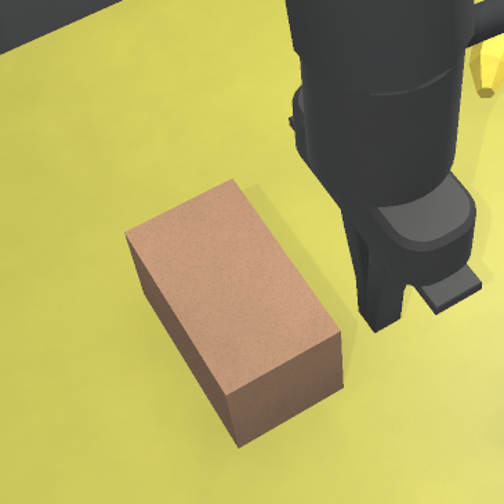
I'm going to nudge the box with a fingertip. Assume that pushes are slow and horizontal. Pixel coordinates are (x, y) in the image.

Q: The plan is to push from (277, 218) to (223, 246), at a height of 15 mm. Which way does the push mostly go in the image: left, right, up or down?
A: left

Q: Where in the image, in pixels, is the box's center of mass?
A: (235, 311)

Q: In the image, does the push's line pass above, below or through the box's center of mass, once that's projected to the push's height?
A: Above it

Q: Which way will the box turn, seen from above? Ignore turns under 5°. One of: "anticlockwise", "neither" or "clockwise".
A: anticlockwise
